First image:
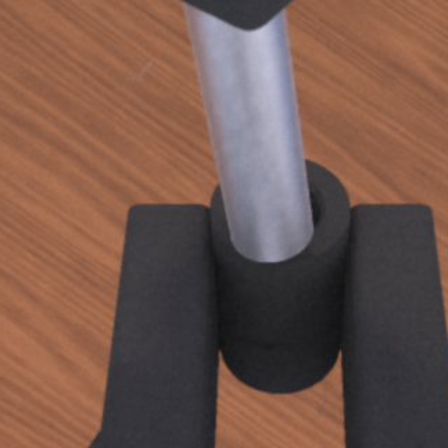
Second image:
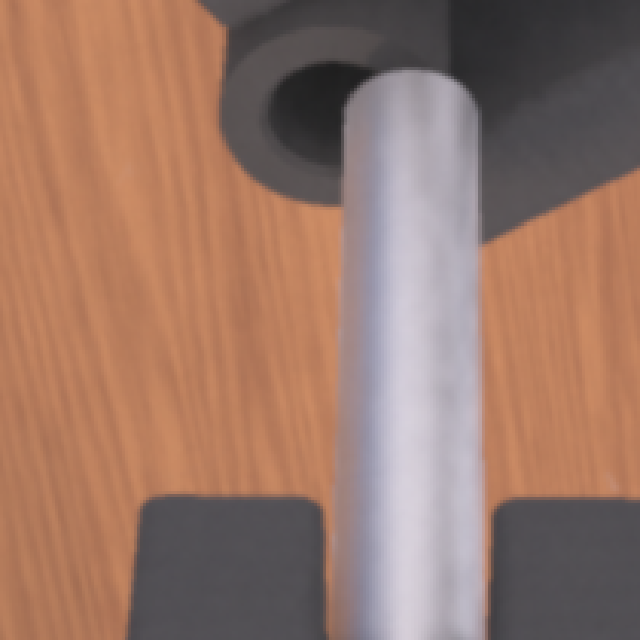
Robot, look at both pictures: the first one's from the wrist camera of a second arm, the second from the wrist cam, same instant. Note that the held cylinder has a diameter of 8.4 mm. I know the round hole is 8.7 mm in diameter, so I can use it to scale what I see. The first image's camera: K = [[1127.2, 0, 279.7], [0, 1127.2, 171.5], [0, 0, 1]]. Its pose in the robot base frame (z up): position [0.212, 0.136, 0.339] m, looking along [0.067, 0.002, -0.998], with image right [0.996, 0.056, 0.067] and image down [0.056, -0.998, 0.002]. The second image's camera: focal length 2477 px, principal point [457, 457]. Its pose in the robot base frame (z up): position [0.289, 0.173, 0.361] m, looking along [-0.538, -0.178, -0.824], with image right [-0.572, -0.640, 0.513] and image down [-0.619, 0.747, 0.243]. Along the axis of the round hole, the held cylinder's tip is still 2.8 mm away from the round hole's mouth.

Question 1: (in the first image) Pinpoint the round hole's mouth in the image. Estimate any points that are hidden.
[280, 206]
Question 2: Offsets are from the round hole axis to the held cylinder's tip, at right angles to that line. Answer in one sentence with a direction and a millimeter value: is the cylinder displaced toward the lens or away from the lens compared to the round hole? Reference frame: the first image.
It is displaced 5.6 mm toward the lens.
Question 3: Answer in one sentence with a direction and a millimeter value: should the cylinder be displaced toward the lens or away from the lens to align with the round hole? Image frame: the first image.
It should be displaced 5.6 mm away from the lens.
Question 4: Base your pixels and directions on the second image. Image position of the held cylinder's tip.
[411, 117]
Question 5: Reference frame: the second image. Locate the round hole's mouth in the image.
[334, 120]
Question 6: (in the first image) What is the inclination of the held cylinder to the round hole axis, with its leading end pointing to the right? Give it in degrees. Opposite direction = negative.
6
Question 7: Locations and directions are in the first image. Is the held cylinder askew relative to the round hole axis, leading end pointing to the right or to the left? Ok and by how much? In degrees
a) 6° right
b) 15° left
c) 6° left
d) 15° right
a
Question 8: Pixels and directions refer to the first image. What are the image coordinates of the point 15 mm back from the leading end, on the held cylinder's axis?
[253, 120]
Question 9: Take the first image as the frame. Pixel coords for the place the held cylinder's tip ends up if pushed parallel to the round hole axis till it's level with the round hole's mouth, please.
[272, 248]
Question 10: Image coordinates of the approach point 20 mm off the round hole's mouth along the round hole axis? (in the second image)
[325, 334]
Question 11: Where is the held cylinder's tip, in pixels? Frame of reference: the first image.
[272, 231]
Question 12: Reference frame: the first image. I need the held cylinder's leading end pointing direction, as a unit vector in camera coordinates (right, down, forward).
[0.11, 0.72, 0.69]
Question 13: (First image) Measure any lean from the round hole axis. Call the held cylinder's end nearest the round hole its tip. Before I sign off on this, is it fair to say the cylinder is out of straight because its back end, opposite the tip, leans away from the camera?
Yes
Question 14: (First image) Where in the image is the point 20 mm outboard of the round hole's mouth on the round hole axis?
[280, 69]
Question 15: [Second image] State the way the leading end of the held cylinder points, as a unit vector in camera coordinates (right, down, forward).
[0.00, -0.82, 0.58]
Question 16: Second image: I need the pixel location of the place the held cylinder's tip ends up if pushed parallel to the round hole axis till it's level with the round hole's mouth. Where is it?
[412, 88]
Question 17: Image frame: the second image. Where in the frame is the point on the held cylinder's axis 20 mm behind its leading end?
[409, 367]
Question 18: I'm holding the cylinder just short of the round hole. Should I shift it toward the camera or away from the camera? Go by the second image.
I should shift it away from the camera.
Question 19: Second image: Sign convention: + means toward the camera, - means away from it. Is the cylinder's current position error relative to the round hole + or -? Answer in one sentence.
The error is +.
